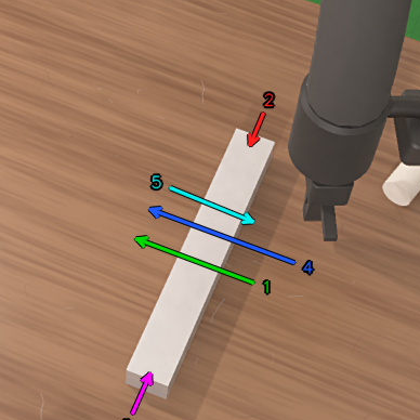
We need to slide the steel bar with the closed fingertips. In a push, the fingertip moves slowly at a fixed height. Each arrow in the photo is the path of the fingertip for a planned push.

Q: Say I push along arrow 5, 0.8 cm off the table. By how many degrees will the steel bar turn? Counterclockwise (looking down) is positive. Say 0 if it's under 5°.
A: -23

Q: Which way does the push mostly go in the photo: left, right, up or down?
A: right

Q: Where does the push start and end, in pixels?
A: From (170, 188) to (252, 221)
